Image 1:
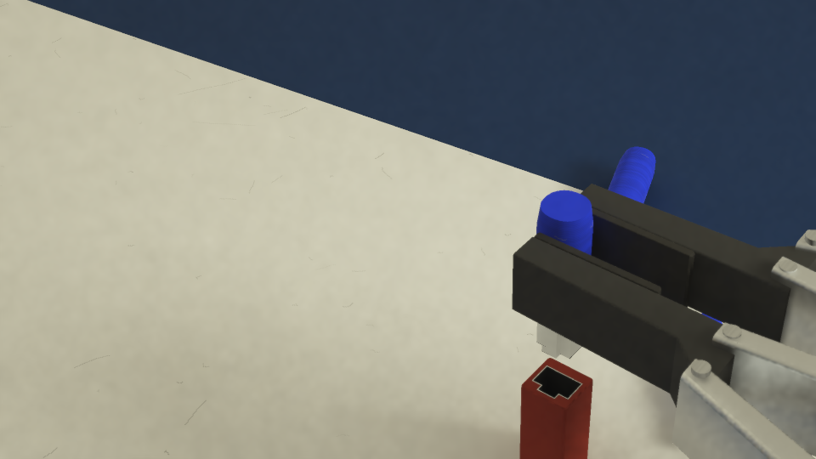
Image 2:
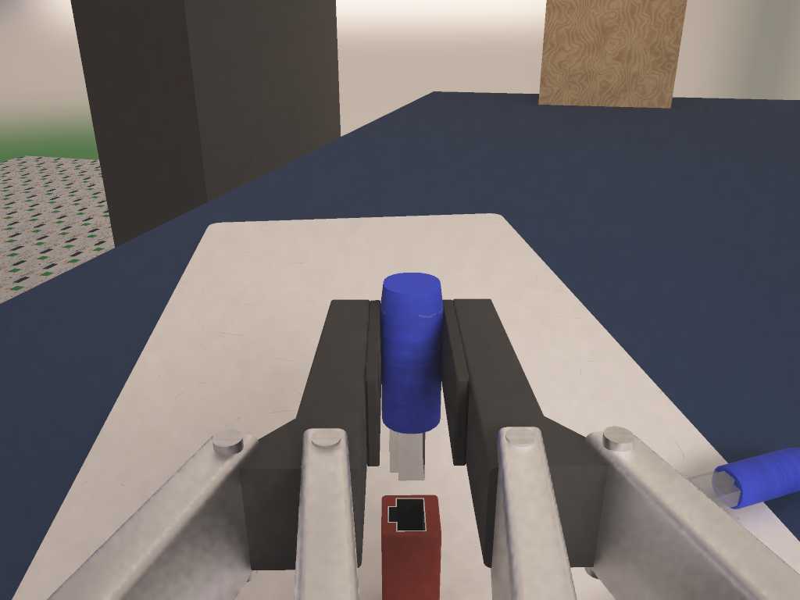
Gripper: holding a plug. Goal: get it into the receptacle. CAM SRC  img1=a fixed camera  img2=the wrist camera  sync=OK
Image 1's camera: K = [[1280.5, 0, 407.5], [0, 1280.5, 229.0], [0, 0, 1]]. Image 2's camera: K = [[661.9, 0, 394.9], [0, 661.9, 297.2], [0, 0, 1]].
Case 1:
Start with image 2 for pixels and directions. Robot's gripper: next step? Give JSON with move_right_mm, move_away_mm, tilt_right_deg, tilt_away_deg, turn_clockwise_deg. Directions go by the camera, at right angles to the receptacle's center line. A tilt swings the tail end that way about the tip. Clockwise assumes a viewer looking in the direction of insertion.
{"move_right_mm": 0.0, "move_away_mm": 0.1, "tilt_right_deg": 0, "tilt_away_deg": 0, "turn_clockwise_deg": 0}
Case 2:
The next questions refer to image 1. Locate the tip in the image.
[559, 344]
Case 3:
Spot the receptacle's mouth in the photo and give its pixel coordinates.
[557, 382]
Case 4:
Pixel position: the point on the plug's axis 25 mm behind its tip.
[562, 280]
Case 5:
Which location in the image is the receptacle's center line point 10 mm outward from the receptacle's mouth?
[558, 358]
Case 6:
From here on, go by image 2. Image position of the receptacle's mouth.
[410, 514]
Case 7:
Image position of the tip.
[410, 466]
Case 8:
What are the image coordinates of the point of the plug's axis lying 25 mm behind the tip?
[411, 383]
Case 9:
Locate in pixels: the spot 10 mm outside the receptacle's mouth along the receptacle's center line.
[410, 484]
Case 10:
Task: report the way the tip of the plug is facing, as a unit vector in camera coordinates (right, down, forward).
[0.00, 0.92, 0.39]
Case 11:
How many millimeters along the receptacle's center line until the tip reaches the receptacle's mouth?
15.7 mm
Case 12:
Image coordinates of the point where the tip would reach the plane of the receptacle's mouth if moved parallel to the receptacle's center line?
[410, 514]
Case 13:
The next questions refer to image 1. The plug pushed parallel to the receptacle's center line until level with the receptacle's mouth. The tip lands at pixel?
[557, 382]
